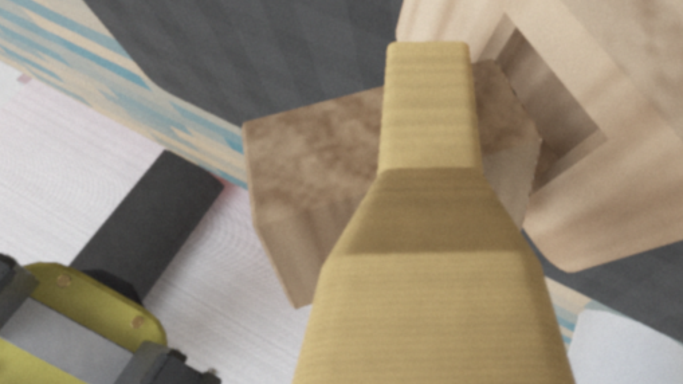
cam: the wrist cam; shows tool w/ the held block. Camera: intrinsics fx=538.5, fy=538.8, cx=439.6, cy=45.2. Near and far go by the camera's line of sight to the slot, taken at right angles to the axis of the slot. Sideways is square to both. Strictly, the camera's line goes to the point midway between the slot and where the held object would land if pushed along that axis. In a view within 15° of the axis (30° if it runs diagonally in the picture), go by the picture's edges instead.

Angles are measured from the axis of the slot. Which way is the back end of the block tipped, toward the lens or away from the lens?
Away from the lens
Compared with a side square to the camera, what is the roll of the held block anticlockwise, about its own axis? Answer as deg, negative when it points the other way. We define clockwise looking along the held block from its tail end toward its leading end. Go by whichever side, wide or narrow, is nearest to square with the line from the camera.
32
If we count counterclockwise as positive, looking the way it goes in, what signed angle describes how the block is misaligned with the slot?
20°
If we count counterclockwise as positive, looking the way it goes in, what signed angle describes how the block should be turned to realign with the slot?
-20°
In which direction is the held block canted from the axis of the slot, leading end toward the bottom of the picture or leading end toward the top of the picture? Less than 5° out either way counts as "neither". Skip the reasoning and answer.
Down
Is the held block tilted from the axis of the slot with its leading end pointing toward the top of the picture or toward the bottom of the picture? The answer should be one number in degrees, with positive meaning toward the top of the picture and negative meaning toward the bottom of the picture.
-16
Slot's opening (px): [517, 115]
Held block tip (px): [510, 146]
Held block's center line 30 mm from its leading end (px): [332, 201]
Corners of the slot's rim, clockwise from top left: [508, 28], [593, 132], [525, 185], [463, 102]
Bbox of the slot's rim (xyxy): [463, 28, 593, 185]
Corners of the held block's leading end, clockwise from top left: [496, 62], [542, 136], [523, 224], [486, 153]
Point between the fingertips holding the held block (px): [429, 140]
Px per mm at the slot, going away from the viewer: 2.8
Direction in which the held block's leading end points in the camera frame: [0.94, -0.23, 0.25]
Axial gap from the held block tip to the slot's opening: 0.0037 m
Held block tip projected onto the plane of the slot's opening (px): [526, 135]
